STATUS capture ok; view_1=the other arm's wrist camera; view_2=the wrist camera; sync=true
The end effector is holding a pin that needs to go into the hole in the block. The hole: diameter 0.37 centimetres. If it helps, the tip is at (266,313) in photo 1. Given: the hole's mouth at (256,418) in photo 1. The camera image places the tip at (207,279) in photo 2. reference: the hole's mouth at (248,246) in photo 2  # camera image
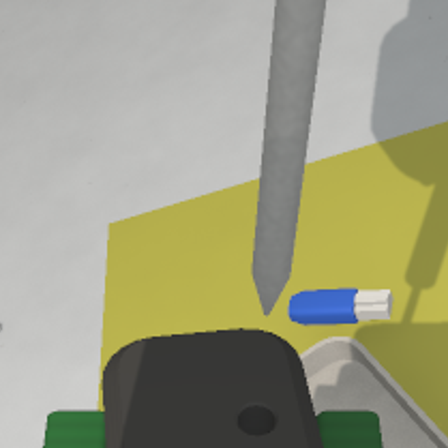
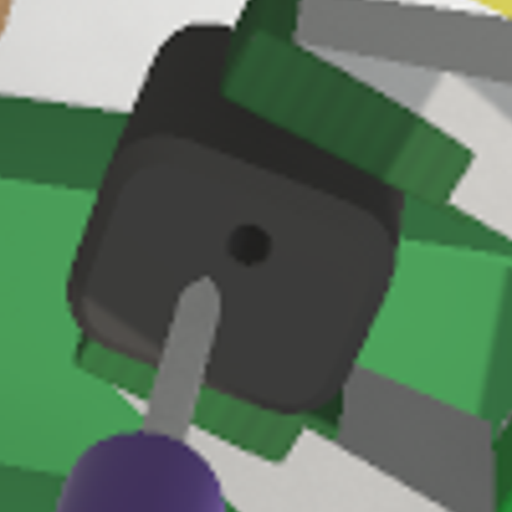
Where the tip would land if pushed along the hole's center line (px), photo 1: (262,396)
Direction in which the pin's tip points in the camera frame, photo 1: [-0.03, 0.65, 0.76]
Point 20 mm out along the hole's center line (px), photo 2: (222,344)
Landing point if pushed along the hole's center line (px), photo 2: (223,224)
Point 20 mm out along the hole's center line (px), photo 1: (264,267)

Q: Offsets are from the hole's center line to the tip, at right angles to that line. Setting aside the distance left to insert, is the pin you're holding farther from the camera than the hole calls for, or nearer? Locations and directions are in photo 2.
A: Nearer

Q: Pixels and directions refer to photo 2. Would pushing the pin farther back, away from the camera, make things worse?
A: No

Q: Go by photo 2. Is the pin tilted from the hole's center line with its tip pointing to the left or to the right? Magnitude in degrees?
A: 0 degrees
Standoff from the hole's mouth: 11.7 mm

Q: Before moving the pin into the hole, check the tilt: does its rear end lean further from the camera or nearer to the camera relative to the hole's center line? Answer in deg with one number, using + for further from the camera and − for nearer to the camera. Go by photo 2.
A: -2
